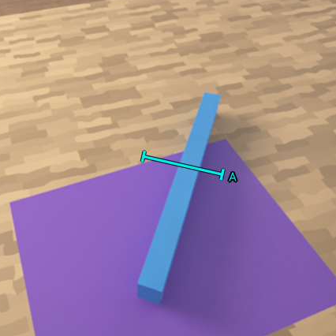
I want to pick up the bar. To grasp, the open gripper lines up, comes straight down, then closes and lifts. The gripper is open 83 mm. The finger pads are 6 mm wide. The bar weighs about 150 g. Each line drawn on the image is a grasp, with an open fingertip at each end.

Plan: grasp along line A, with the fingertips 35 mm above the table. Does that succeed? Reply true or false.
false
